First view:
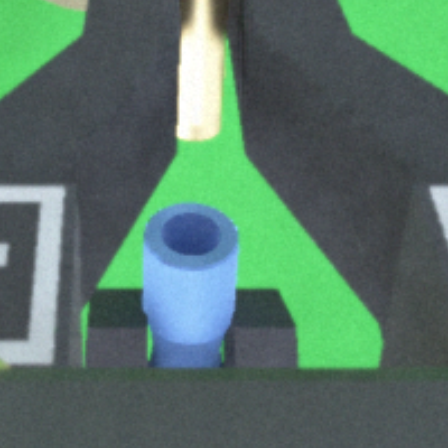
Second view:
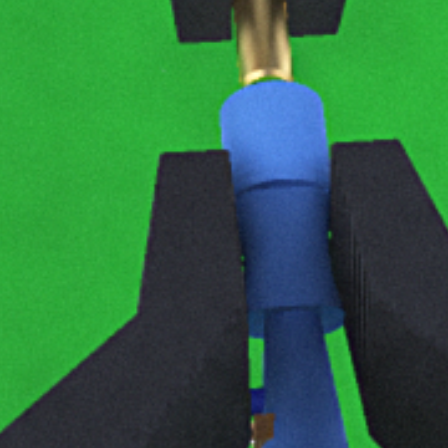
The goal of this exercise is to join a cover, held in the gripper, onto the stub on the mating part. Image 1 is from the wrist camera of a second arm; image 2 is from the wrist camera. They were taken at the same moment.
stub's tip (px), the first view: [194, 126]
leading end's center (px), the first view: [191, 233]
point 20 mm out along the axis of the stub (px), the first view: [189, 246]
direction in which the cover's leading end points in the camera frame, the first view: [0.00, -0.86, -0.50]
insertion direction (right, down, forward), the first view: [0.00, -0.87, -0.50]
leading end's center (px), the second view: [271, 109]
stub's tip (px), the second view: [267, 89]
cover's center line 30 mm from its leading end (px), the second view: [295, 355]
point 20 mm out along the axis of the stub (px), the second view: [281, 230]
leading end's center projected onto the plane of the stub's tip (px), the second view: [264, 44]
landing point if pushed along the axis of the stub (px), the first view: [193, 174]
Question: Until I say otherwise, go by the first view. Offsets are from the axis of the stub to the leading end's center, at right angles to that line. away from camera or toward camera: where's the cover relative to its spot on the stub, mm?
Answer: toward camera, 9 mm
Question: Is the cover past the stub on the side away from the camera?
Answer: No
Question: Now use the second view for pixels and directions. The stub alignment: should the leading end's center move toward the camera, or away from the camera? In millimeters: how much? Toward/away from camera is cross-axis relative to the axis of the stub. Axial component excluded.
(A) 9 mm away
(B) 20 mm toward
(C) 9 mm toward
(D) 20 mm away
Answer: A
